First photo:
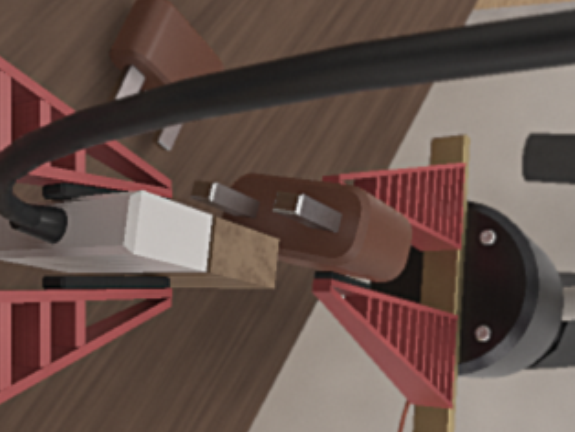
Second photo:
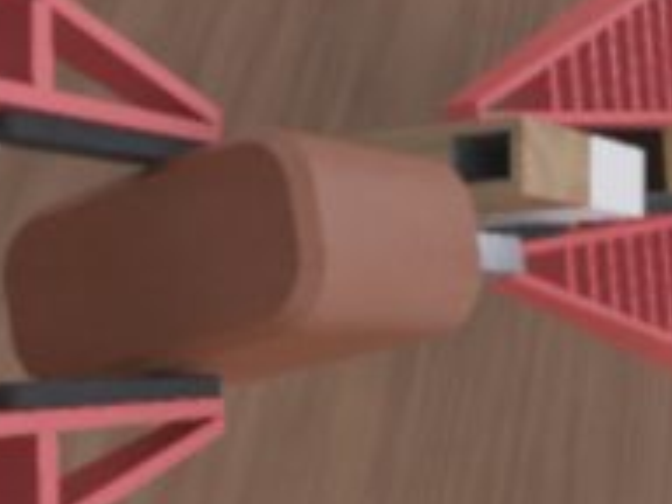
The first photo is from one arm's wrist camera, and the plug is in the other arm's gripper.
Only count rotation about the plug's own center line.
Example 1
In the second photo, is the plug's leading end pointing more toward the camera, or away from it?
Away
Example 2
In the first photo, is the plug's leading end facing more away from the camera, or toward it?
Toward
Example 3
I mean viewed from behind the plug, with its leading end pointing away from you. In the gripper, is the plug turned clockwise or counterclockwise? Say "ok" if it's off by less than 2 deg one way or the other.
Counterclockwise
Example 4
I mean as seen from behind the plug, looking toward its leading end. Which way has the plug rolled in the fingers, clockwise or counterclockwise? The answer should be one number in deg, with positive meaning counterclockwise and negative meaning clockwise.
10
